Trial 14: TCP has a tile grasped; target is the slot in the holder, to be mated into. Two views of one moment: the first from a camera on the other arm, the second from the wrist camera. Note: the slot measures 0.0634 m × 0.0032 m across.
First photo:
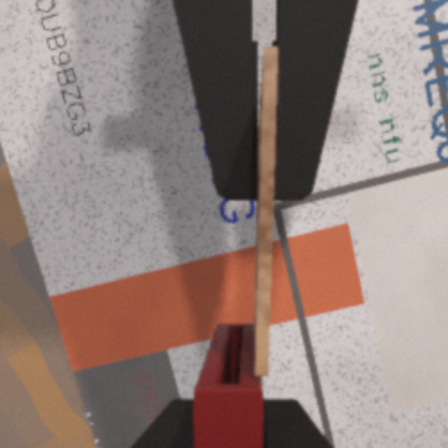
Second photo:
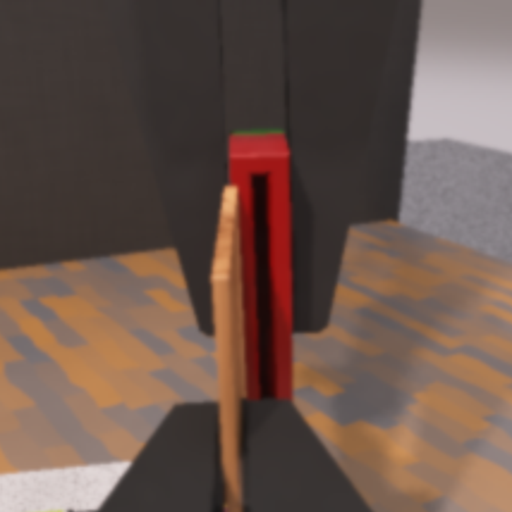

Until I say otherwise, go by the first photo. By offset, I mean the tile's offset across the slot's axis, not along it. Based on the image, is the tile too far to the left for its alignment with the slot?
No
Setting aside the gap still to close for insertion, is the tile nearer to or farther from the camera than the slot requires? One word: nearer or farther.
farther
